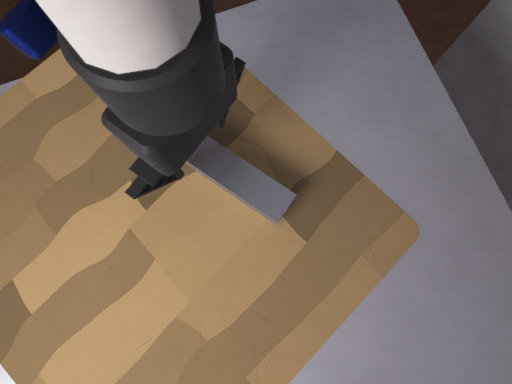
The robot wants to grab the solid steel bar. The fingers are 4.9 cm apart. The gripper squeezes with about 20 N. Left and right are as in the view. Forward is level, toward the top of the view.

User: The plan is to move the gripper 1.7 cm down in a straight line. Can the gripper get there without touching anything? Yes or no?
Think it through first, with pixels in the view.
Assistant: Path of the gripper's tip: [199, 148] to [202, 154]
Height above the table: 2.9 cm to 1.2 cm
Nothing is in the way.
Answer: Yes
